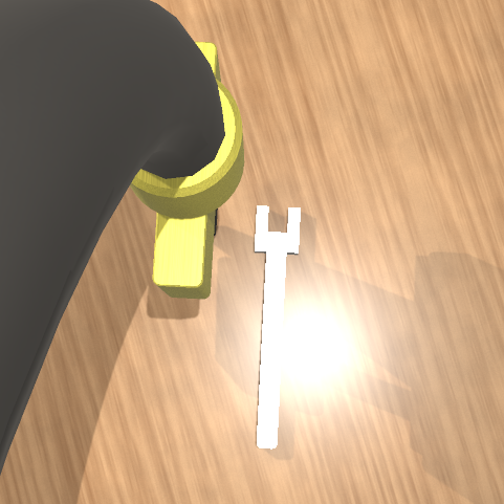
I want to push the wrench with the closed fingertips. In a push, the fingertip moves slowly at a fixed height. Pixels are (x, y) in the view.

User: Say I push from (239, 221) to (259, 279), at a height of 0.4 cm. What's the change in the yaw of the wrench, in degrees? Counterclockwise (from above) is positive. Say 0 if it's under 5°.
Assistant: 0
